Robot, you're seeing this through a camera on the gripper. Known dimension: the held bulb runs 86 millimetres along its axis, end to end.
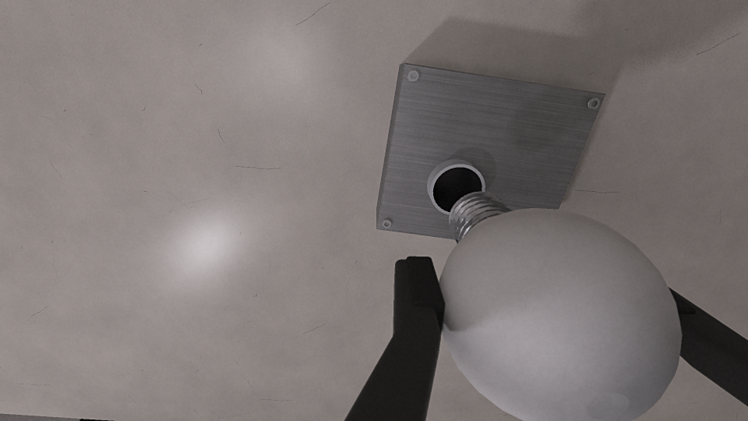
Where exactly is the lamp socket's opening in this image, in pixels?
(457, 190)
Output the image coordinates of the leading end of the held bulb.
(476, 217)
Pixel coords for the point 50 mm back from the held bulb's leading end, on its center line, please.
(526, 288)
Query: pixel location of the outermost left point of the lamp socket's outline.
(433, 190)
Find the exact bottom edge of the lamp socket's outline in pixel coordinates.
(454, 212)
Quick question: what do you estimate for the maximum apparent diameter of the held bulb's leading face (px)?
55 px
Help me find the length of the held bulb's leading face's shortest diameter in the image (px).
46 px
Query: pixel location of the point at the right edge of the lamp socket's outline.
(481, 190)
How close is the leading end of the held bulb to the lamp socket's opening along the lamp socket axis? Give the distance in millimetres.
35.3 mm
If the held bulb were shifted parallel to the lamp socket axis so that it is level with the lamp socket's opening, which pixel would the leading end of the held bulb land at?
(457, 190)
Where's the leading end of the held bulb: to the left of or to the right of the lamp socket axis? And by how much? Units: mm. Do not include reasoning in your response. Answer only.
0.0 mm
